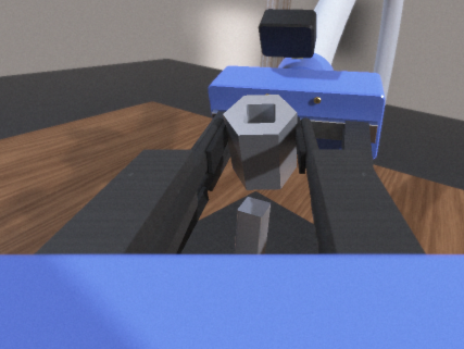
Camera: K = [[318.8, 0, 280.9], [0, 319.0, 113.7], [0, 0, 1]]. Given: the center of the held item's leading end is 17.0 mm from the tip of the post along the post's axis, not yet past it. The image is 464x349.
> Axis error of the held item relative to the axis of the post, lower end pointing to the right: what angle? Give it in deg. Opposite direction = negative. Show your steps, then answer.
Lower end at [264, 167]
30 mm back along its center line: [260, 120]
If it were straight, that would be at [270, 109]
The difference has a component of 8.9 px to the left
At about 2.25 px/mm, that's 8.9 / 2.25 = 4.0 mm
Its upper end leans asin(4.0 / 30) = 8° that way, so its lower end points to the right
Final answer: +8
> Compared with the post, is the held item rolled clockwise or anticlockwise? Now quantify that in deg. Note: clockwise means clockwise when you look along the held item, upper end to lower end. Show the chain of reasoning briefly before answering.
Across its lower end, its midline runs from [234, 168] to [294, 167]
Matched to the post, that would run from [237, 161] to [293, 174]
So it's rolled about 18° anticlockwise
Final answer: 18 degrees anticlockwise
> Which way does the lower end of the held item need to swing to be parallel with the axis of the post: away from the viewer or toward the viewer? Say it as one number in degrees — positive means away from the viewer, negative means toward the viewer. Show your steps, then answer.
If it were straight, the held item would be seen about 62° from end-on
It's seen about 43° from end-on
Its upper end leans 62 - 43 = 19° toward the viewer, so its lower end points away from the viewer
Final answer: -19
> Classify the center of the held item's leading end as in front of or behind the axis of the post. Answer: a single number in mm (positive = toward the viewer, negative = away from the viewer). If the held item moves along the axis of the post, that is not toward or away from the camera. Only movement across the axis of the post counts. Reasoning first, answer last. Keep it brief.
Lower end at [264, 167], post at [254, 206]
Gap along the axis ≈ 17.0 mm
Pushed straight on, it lands at [261, 198]
Its miss has a component of 9.0 px away from the viewer
Scale that way ≈ 1.17 px/mm
Offset = 9.0 / 1.17 = 7.7 mm
Final answer: -7.7
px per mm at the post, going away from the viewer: 1.2
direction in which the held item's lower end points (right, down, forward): [0.03, 0.79, 0.62]
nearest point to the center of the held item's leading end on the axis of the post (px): [257, 175]
